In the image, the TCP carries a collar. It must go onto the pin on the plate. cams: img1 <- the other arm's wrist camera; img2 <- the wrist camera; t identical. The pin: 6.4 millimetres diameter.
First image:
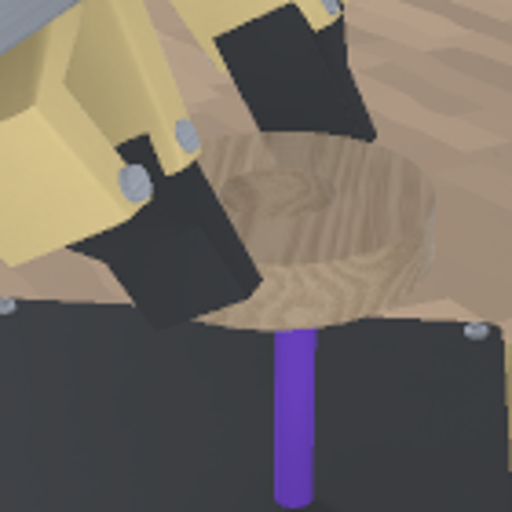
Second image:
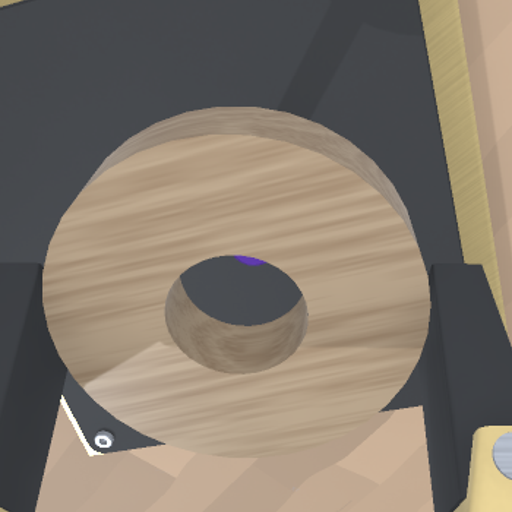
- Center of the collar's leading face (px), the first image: (278, 254)
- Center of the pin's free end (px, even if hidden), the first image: (296, 268)
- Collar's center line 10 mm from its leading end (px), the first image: (277, 195)
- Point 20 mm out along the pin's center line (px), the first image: (297, 144)
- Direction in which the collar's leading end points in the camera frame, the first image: [0.01, 0.84, 0.54]
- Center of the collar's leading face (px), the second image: (243, 273)
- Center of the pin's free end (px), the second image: (252, 247)
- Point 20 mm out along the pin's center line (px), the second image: (229, 336)
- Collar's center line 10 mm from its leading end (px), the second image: (236, 315)
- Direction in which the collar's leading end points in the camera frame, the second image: [0.02, -0.45, 0.89]
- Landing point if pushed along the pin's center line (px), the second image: (244, 267)
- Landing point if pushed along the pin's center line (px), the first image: (278, 262)

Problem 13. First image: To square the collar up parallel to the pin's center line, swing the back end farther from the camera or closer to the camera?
Farther

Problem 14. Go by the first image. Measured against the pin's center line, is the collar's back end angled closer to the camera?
Yes

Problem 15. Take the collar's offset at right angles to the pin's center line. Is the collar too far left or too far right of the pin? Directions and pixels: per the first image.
left

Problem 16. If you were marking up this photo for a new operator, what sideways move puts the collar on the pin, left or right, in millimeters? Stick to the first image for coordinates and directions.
Right, 3 mm
